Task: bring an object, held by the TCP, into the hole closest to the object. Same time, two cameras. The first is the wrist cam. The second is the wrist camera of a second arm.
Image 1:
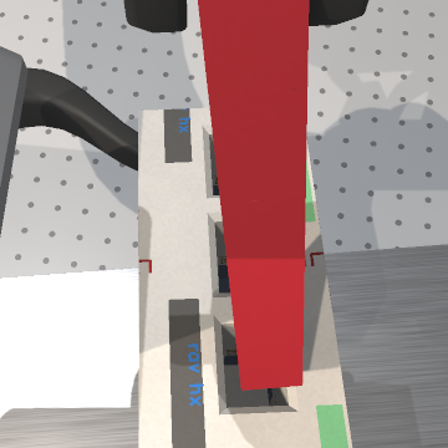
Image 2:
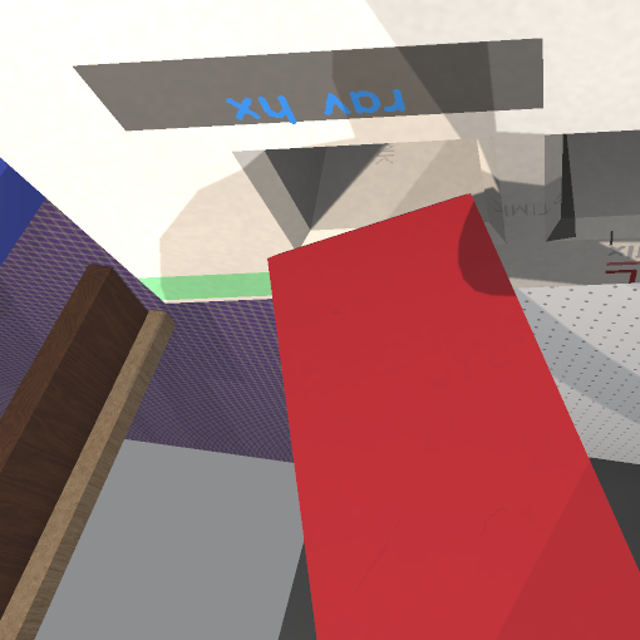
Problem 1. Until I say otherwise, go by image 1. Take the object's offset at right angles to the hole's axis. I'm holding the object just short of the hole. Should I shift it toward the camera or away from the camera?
I should shift it toward the camera.
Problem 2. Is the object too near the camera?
No
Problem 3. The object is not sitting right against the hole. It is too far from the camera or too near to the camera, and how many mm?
Too far from the camera, by 0.8 mm.
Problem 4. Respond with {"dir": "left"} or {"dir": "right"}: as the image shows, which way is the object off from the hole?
{"dir": "right"}
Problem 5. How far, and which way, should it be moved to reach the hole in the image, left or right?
1.8 mm left
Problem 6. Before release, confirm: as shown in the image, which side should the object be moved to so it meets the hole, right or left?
Left
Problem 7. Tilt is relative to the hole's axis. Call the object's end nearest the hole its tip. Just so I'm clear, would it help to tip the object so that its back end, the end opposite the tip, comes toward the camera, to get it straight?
Yes
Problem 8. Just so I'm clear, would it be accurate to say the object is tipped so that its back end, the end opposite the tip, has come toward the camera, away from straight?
No
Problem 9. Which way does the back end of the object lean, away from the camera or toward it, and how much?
Away from the camera, 16 degrees.
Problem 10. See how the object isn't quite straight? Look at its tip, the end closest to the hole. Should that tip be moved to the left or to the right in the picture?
Left
